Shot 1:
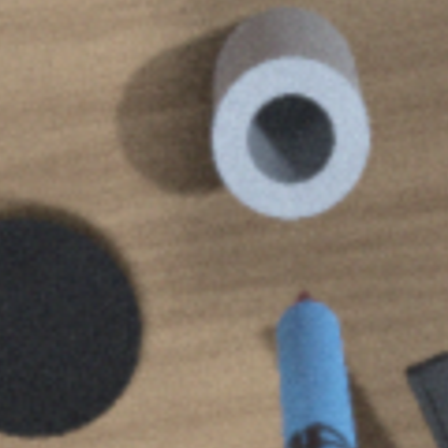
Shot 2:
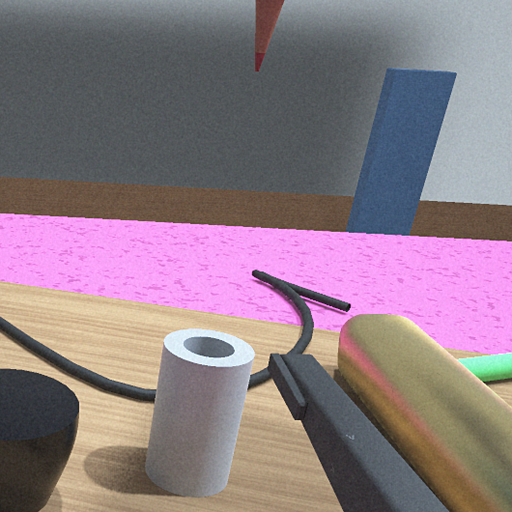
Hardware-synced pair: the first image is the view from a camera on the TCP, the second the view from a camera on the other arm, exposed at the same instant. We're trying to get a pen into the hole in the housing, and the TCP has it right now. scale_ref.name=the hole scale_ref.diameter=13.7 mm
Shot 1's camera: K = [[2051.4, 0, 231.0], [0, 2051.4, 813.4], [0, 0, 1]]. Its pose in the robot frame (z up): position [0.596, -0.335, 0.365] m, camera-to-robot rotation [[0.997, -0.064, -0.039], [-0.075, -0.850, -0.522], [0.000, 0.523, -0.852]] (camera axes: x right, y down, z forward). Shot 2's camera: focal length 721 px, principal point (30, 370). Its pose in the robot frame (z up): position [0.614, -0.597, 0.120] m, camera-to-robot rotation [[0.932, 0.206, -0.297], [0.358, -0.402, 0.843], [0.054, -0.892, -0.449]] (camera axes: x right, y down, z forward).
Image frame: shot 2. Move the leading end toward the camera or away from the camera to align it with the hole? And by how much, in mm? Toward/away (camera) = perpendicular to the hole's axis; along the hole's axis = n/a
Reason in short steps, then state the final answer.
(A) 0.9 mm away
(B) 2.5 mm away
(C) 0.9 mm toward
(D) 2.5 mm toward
Shot 2: leading end at (256, 71), hole at (208, 346)
Shot 1: leading end at (304, 292), hole at (291, 139)
Let g be the gap along the axis, d the offset away from shot 2's camera, and s the offset to the right in shot 2
s ≈ -0.4 mm
In shot 2 it looks 62.7 mm out along the axis: 0.92 g + 0.39 d = 62.7
In shot 1 it looks 18.4 mm out along the axis: 0.23 g - 0.97 d - 0.03 s = 18.4
Solving: g = 69.2 mm, d = -2.5 mm
=> B
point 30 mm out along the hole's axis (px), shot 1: (296, 191)
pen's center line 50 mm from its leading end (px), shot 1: (318, 438)
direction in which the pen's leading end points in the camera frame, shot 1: [0.00, -0.52, 0.85]
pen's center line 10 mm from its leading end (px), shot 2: (265, 22)
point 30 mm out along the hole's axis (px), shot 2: (228, 238)
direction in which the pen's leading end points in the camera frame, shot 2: [-0.05, 0.89, 0.45]
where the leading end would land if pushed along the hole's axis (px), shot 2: (206, 349)
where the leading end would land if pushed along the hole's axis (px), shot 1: (290, 155)

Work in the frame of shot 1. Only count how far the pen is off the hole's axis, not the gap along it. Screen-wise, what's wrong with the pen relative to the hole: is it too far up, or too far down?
It's too far down on the screen.

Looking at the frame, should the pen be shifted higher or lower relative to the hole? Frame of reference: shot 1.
Higher
